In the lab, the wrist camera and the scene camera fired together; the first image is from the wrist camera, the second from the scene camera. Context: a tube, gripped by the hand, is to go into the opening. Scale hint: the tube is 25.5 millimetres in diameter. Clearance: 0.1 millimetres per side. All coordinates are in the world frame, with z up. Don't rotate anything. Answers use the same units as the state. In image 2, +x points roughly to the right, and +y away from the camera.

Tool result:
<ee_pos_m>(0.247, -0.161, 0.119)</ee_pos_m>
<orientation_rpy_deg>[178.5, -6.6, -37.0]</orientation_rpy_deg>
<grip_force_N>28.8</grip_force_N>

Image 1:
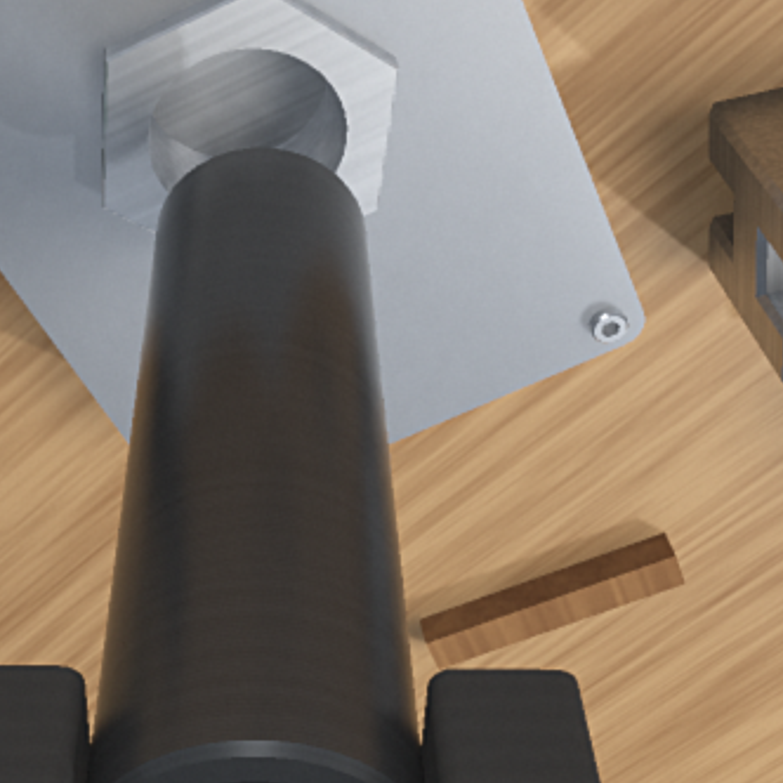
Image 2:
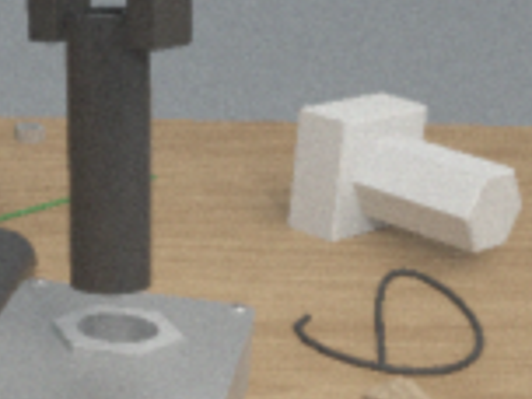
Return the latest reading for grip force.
28.8 N
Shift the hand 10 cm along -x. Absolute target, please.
(0.147, -0.161, 0.119)
